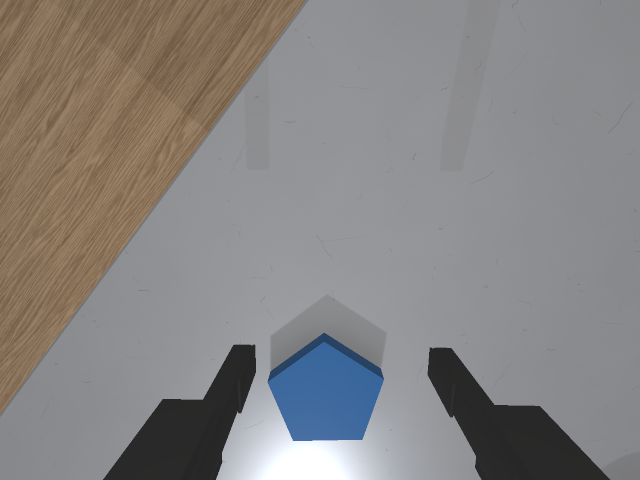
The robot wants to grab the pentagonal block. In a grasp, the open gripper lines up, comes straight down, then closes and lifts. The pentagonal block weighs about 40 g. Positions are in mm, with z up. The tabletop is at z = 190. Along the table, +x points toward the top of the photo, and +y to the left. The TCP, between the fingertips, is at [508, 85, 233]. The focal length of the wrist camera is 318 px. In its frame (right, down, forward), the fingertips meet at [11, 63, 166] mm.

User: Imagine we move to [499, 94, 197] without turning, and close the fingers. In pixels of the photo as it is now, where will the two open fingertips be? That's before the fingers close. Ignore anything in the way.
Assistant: [254, 340] and [394, 342]

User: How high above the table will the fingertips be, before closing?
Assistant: 7 mm

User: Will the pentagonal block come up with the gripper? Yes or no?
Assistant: No

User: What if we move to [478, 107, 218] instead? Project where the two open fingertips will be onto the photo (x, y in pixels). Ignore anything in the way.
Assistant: [224, 390] and [378, 393]

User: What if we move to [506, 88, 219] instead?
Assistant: [255, 347] and [413, 349]

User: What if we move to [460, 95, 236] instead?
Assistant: [239, 441] and [405, 444]
